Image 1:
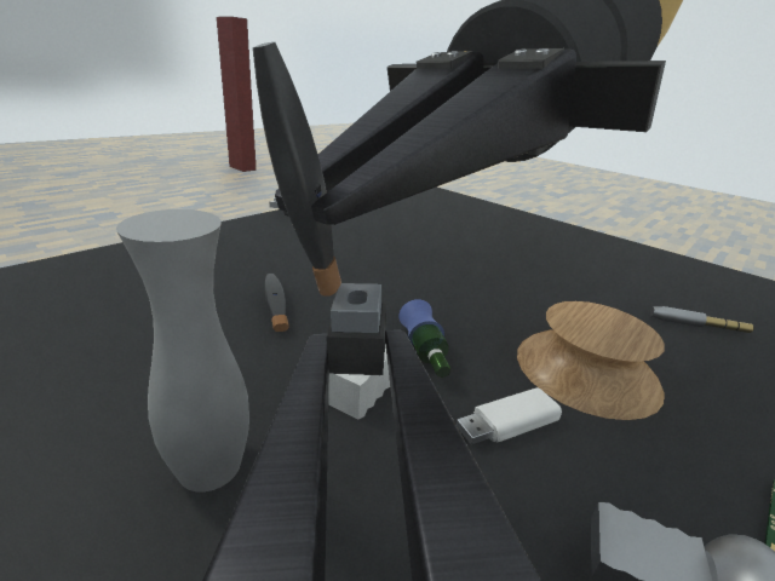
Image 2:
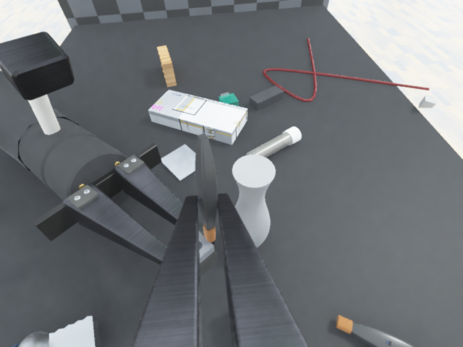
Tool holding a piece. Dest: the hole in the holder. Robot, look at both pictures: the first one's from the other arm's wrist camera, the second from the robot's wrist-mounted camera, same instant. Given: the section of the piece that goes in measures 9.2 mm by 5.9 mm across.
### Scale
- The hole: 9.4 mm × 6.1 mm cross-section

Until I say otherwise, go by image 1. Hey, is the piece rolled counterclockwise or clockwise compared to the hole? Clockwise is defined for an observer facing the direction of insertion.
Clockwise
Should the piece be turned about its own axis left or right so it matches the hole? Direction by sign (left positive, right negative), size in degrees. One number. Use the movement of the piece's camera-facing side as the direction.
-16.0
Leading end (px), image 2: [209, 236]
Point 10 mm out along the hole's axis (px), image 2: [194, 235]
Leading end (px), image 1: [330, 287]
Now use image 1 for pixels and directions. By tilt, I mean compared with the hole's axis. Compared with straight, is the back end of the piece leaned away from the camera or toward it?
Toward the camera
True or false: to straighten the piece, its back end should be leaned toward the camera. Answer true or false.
false
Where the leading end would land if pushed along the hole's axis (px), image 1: [330, 290]
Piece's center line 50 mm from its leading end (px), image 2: [205, 171]
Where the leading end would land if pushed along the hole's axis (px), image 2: [209, 237]
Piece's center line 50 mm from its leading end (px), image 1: [288, 133]
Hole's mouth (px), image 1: [357, 296]
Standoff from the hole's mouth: 1 mm
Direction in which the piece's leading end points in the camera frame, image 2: [0.02, 0.82, 0.57]
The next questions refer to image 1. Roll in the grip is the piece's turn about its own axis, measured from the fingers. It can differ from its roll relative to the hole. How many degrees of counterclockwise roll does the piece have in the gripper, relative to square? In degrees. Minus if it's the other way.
22.0
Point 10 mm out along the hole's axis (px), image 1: [356, 267]
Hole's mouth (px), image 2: [195, 243]
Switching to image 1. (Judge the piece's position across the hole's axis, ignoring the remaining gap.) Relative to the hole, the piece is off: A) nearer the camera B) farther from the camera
B
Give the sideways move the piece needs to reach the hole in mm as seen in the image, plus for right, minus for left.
+8 mm
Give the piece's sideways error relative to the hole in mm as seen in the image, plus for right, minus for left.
-8 mm
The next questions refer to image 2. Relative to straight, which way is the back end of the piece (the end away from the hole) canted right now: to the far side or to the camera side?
Far side
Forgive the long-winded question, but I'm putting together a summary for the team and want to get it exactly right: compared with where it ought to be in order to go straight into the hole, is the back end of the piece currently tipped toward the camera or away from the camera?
Away
